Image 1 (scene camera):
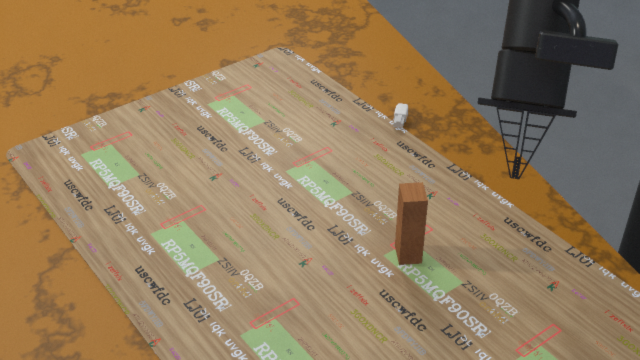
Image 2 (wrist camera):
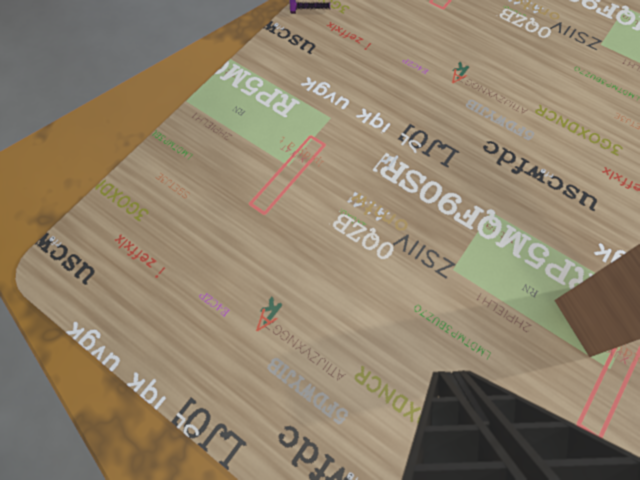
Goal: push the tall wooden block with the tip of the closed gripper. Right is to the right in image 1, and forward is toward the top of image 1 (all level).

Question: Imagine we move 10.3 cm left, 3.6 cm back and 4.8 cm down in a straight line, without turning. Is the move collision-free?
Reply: No
